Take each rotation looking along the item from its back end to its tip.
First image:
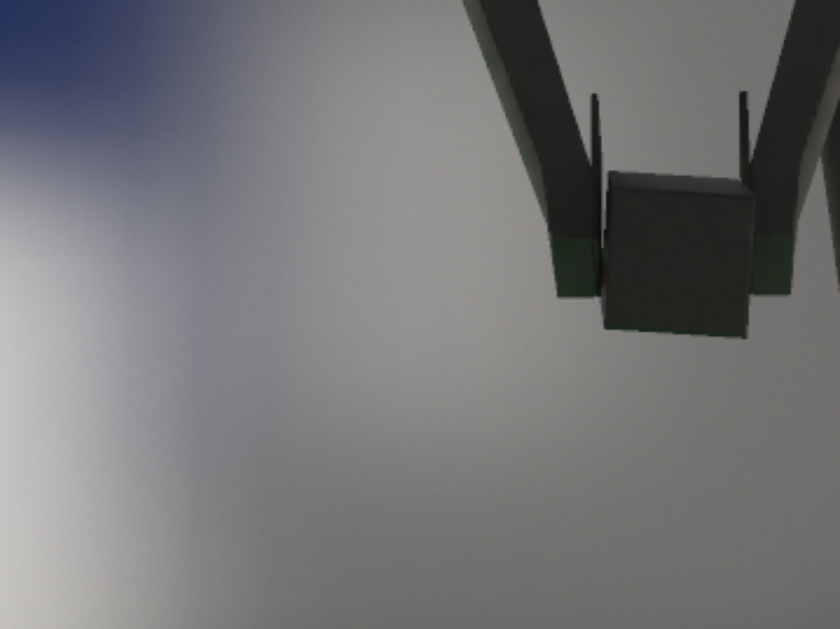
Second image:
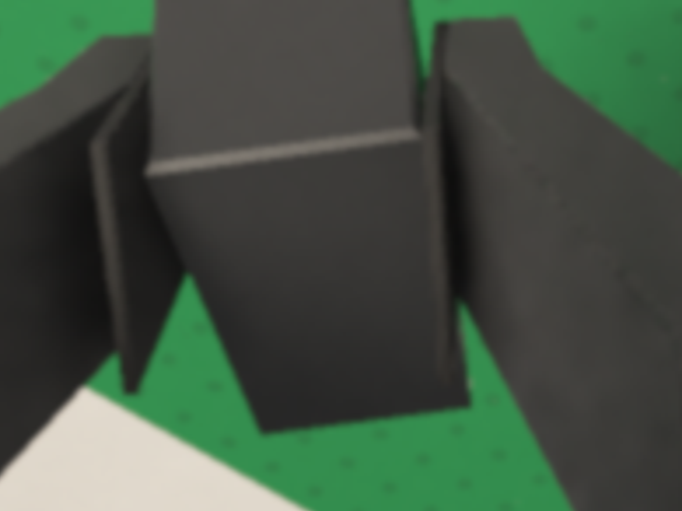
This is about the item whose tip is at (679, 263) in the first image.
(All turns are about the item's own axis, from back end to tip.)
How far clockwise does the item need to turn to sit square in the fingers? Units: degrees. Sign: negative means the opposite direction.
+5
